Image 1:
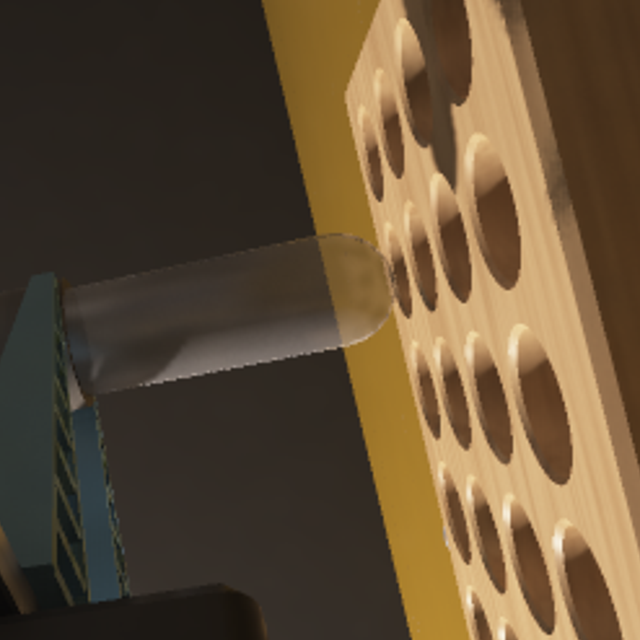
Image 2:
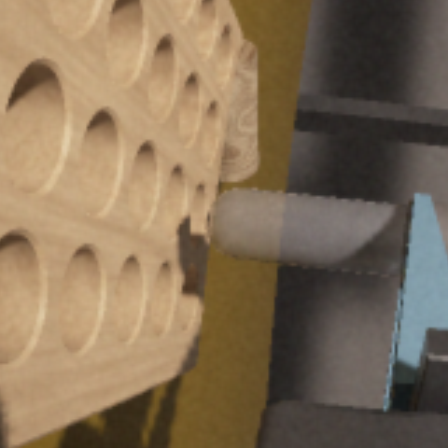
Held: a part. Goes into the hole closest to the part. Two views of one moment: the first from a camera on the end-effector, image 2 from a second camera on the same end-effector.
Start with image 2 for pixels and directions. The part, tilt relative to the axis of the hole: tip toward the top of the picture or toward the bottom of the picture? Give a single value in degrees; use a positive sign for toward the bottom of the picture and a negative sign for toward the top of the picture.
0
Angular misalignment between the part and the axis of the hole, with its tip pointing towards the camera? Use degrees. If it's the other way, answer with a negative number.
0
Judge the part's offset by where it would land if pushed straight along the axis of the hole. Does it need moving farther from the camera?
Yes.
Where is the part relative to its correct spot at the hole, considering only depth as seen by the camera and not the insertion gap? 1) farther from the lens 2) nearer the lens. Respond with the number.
2
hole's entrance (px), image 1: [449, 237]
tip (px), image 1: [392, 278]
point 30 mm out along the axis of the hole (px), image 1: [280, 273]
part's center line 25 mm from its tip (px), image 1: [250, 307]
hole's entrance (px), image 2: [176, 202]
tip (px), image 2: [207, 220]
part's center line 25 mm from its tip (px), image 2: [293, 229]
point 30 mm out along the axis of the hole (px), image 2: [273, 213]
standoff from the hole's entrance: 1.17 cm
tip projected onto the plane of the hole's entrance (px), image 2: [169, 215]
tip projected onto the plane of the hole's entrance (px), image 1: [462, 263]
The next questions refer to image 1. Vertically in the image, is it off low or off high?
Low
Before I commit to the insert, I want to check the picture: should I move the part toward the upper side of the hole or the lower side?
Move it toward the upper side in the picture.
